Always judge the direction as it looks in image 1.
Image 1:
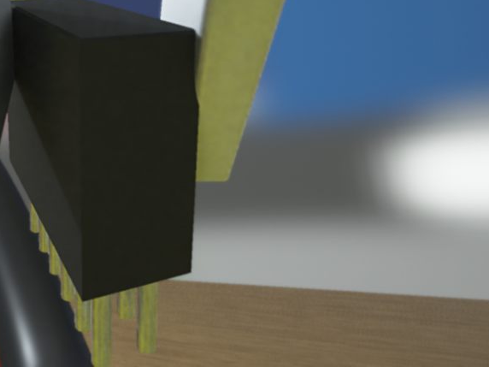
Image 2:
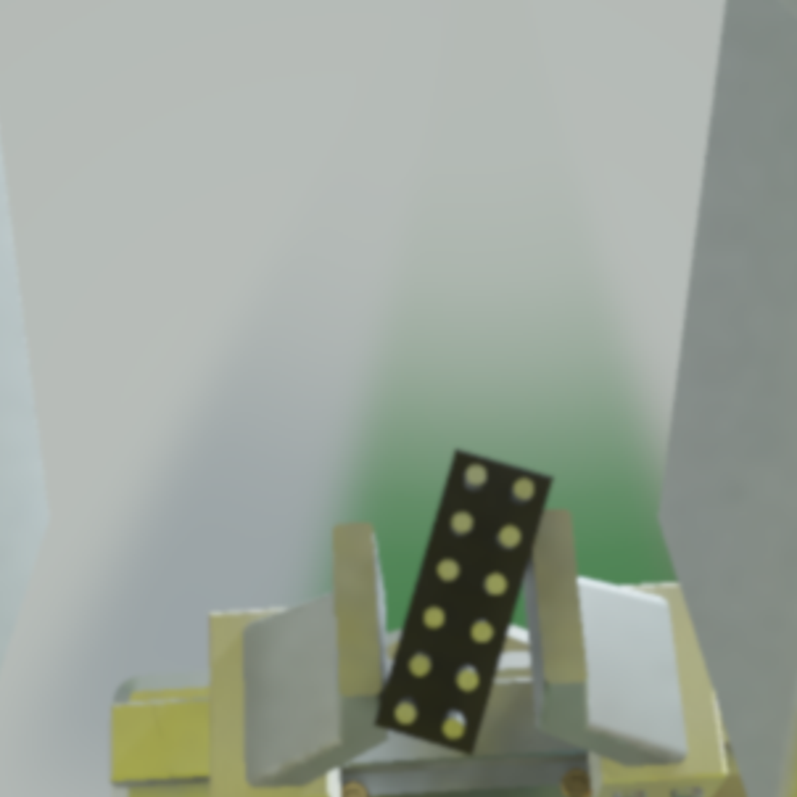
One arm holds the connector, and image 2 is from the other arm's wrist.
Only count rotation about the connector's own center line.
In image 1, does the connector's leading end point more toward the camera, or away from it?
away

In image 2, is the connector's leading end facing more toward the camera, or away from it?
toward

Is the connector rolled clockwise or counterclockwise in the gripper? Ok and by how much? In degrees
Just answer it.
counterclockwise, 20°

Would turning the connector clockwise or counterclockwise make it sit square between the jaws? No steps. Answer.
clockwise
